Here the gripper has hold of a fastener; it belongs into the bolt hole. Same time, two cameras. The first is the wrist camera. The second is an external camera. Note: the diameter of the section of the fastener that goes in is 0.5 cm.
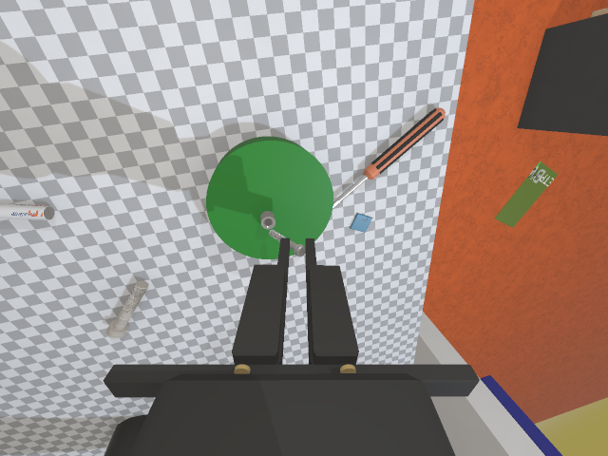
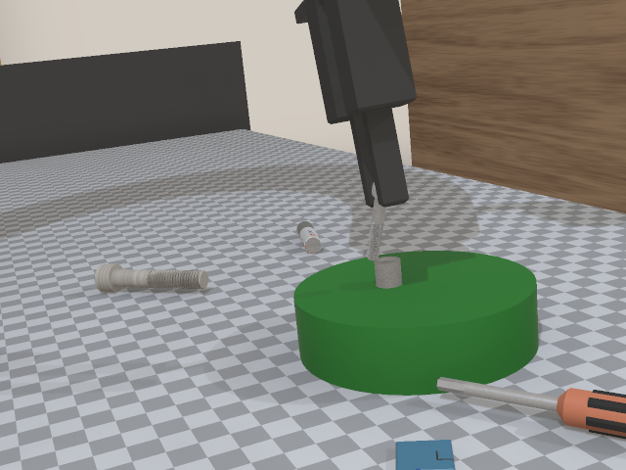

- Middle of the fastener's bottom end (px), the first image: (271, 232)
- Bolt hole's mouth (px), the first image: (268, 223)
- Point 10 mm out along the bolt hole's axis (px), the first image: (269, 229)
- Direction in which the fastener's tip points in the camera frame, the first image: [-0.64, -0.33, 0.69]
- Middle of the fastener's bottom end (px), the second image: (372, 256)
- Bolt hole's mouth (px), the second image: (387, 260)
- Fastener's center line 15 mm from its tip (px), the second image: (376, 228)
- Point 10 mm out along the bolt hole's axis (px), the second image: (385, 236)
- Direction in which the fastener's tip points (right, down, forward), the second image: [-0.06, 0.76, 0.65]
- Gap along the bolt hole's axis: 2.9 mm
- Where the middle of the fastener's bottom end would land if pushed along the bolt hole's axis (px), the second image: (372, 263)
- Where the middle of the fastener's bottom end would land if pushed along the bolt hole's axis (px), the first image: (271, 230)
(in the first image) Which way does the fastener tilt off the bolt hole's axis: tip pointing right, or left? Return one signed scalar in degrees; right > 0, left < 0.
-28
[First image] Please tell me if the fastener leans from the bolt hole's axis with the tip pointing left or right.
Left
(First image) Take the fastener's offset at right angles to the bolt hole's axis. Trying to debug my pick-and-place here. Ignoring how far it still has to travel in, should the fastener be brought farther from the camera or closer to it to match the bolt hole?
Closer
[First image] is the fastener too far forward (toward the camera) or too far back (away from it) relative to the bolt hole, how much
too far back, 6.8 mm
